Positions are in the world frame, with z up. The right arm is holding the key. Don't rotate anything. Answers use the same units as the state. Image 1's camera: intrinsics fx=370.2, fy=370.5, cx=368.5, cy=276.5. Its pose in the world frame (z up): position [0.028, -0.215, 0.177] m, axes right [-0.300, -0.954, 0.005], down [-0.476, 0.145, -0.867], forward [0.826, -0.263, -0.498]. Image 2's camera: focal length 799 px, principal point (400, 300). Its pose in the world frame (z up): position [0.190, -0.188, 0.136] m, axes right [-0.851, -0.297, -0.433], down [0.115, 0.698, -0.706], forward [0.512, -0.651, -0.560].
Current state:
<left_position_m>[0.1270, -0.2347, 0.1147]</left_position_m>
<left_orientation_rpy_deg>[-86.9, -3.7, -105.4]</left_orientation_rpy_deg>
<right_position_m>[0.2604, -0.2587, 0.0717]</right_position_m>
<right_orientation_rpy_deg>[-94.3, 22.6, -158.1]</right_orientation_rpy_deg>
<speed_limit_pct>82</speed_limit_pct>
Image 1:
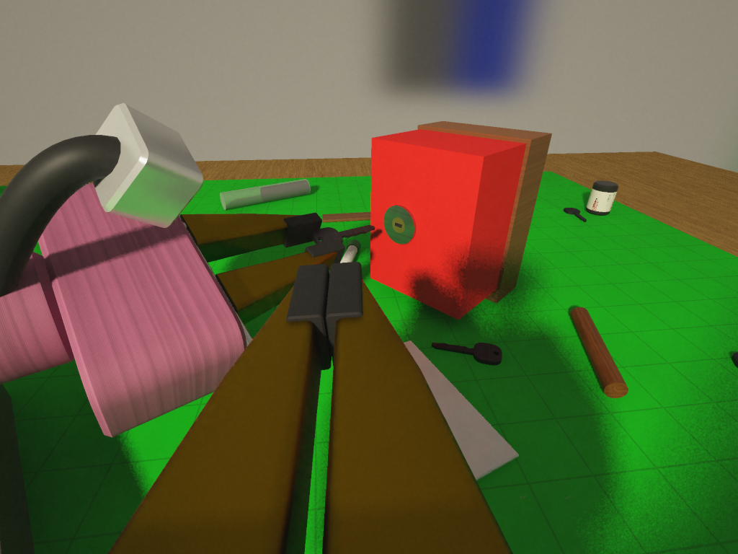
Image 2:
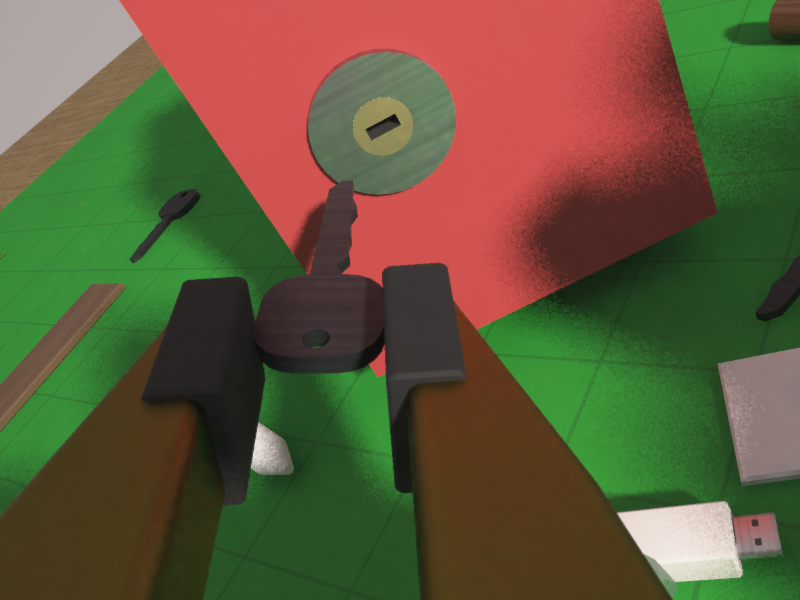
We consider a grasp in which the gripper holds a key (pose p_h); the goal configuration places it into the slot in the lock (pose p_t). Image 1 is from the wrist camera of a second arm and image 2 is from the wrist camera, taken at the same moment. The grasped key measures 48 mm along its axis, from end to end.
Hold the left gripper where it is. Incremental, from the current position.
[0.0000, 0.0000, 0.0000]

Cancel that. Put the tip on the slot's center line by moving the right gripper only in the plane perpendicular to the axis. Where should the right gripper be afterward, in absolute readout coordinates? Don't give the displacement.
[0.2517, -0.2635, 0.0719]
